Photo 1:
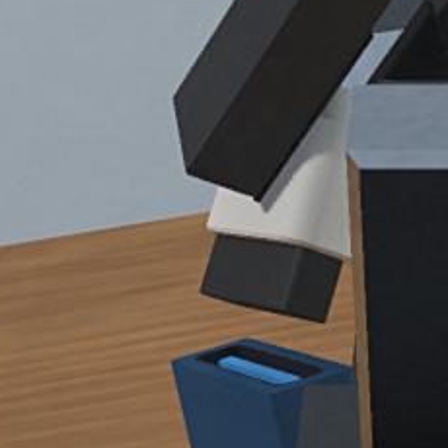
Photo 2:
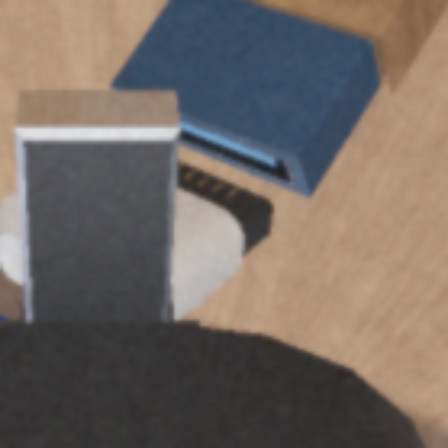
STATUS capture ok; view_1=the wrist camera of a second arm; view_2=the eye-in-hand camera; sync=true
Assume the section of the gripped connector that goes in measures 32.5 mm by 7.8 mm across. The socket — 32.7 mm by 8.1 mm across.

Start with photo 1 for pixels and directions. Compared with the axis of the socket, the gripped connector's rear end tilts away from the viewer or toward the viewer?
away
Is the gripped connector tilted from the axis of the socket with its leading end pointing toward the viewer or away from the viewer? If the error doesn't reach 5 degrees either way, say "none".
toward
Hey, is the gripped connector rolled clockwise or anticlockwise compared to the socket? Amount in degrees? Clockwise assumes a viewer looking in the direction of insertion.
0 degrees
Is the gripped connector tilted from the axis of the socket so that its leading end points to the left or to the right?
left
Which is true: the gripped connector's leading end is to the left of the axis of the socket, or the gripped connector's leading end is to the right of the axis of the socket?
right
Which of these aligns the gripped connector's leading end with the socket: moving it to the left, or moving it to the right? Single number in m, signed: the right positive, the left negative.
-0.0021
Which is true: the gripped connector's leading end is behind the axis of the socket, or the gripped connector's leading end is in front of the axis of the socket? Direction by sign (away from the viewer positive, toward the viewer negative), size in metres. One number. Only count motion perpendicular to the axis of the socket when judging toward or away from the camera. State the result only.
-0.0021
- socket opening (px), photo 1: (257, 364)
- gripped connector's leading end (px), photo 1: (259, 308)
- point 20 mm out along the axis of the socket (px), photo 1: (230, 239)
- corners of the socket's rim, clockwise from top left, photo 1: (193, 358), (238, 344), (327, 370), (279, 385)
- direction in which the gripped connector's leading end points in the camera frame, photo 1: [-0.28, 0.96, -0.04]
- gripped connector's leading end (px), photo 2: (192, 184)
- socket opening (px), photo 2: (208, 140)
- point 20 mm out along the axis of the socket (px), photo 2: (147, 233)
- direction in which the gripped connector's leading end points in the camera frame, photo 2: [0.64, -0.47, 0.61]
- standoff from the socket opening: 0.0090 m
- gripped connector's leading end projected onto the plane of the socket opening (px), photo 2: (219, 142)
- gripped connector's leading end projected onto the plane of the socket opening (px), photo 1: (271, 364)
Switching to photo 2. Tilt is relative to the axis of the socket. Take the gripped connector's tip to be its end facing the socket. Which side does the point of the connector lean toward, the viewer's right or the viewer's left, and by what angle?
The viewer's right, 15°
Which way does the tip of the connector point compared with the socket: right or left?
Right
